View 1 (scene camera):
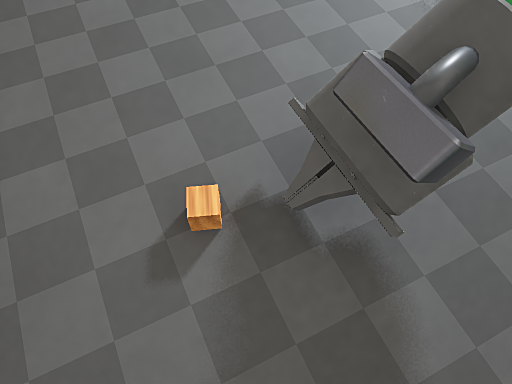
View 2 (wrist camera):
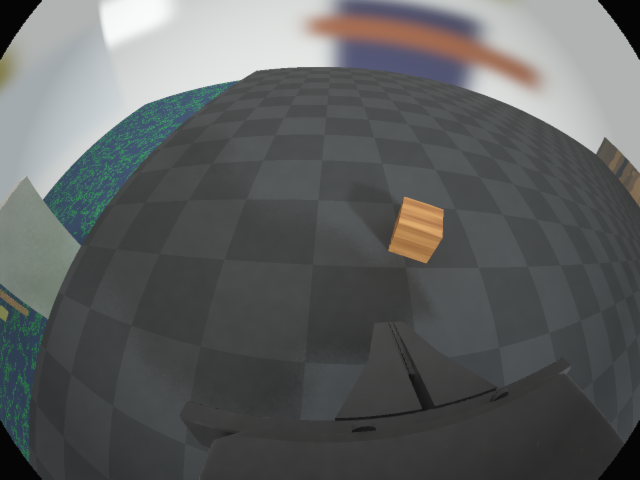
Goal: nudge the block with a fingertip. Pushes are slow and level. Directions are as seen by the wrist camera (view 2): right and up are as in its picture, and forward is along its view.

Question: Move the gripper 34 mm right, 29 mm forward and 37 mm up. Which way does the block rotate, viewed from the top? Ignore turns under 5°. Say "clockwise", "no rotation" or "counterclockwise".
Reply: counterclockwise
